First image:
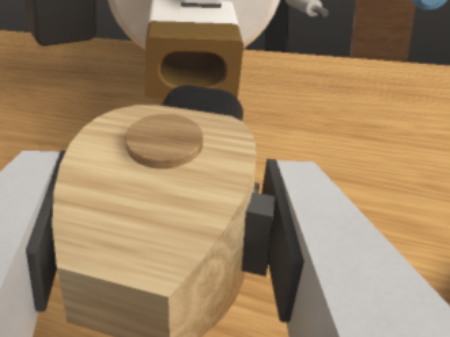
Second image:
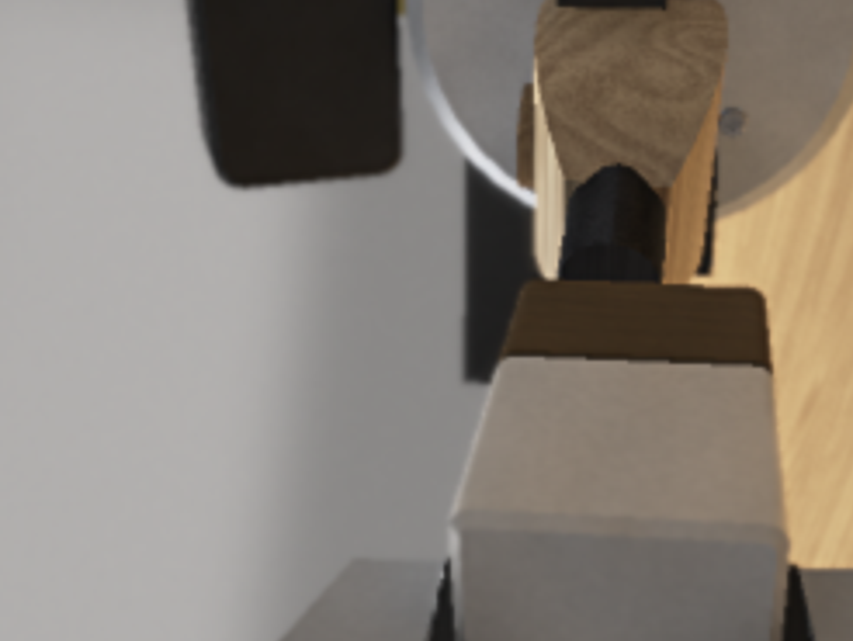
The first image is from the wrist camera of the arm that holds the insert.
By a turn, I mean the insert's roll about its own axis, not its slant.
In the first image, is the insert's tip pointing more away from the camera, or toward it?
Away

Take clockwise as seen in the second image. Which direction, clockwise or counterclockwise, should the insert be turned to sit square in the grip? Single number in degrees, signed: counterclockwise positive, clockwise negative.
+3

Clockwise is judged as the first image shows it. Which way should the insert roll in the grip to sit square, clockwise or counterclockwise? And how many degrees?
Clockwise, 3°

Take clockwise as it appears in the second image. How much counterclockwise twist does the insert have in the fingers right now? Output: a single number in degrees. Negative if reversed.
-3
